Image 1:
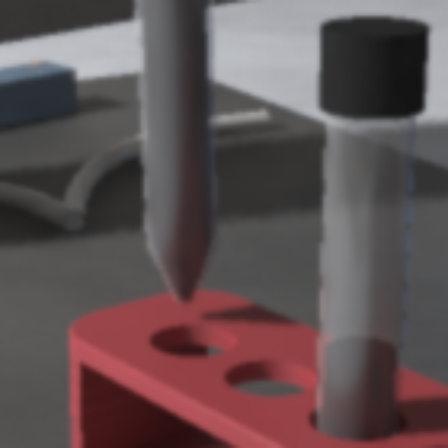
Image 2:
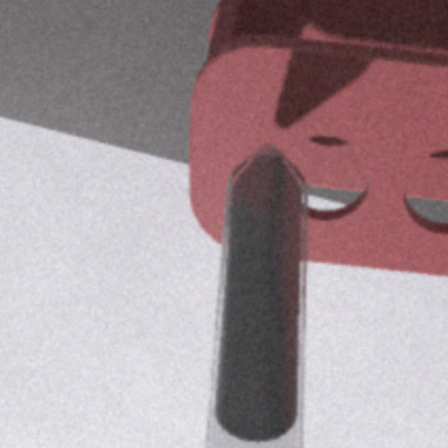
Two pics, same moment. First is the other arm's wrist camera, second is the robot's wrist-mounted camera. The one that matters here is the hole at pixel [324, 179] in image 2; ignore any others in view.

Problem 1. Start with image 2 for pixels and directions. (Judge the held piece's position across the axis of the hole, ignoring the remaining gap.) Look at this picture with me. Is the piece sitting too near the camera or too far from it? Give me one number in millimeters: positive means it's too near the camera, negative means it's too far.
+5 mm
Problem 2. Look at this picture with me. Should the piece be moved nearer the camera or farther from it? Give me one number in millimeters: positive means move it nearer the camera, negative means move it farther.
-5 mm
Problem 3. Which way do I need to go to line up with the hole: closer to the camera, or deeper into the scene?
Deeper into the scene.
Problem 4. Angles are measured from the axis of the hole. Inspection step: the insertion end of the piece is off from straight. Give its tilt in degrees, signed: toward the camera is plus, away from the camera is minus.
5°
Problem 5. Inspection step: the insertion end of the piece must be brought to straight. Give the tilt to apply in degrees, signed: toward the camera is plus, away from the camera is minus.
-5°
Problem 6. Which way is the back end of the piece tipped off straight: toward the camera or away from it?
The back end is tipped away from the camera.
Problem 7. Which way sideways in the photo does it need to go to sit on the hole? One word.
right
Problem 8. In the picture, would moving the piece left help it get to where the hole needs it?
No
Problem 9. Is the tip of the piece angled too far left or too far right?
Too far left
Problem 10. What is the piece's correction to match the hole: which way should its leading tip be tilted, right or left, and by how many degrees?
Right, 3 degrees
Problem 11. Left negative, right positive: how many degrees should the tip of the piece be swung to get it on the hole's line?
3°
